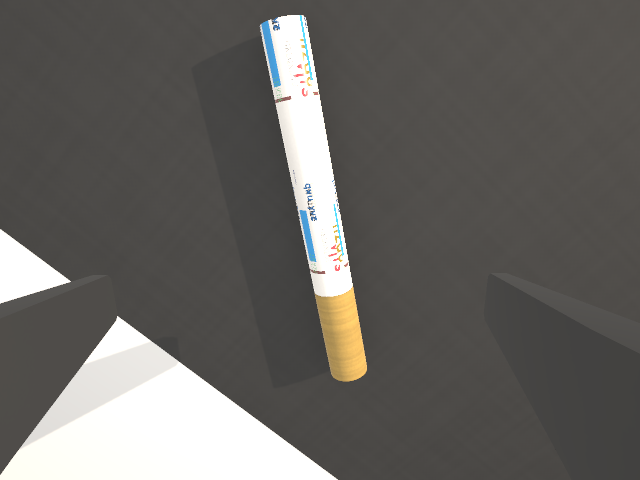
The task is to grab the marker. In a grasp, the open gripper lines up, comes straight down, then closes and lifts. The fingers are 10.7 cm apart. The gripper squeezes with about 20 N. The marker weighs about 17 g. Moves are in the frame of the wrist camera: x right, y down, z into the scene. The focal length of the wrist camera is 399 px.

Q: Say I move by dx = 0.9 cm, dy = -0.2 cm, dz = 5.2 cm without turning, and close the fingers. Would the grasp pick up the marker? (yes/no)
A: yes
